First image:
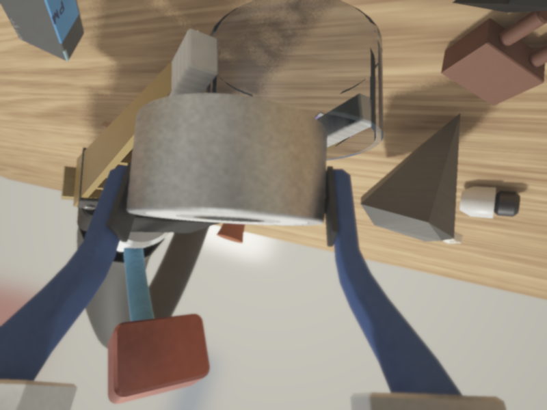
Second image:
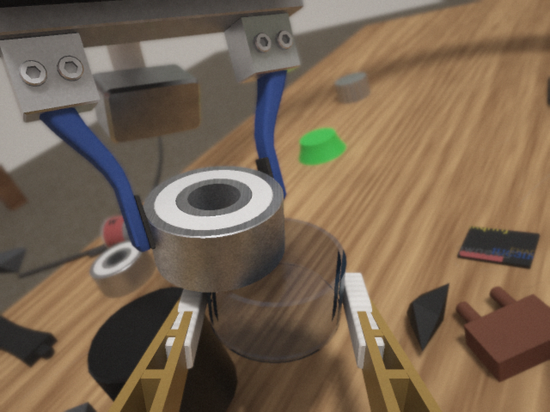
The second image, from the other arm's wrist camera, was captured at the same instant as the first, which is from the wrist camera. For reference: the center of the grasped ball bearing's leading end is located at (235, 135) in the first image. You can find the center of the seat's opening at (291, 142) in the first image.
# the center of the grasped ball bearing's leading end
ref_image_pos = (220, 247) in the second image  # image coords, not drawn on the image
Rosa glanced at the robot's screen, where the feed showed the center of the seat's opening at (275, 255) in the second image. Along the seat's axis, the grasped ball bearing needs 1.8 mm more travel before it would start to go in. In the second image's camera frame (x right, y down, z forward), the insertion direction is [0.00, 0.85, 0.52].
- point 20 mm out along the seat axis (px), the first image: (290, 222)
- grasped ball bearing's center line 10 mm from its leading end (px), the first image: (232, 180)
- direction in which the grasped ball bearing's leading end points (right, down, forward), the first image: [0.05, -0.99, 0.11]
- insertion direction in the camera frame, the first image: [0.02, -1.00, 0.09]
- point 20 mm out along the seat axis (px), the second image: (275, 199)
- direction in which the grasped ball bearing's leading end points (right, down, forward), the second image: [0.03, 0.85, 0.52]
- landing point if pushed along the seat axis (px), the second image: (221, 252)
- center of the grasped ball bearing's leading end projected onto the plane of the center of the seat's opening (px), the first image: (235, 127)
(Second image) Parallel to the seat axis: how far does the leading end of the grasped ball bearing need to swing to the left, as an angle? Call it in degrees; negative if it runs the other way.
2.0
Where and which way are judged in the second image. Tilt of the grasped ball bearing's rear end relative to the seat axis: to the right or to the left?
left
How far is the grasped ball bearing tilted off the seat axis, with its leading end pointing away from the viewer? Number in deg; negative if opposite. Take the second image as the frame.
0.1
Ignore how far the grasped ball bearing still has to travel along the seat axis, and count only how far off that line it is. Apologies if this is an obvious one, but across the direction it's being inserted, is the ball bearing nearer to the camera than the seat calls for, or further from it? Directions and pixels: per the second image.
further
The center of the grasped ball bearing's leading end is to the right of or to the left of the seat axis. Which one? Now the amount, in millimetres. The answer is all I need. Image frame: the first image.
13.3 mm left
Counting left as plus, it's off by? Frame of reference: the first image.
13.3 mm
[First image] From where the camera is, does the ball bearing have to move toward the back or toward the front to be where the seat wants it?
back
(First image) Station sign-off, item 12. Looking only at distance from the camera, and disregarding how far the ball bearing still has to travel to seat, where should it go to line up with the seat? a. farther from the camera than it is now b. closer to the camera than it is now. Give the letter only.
a
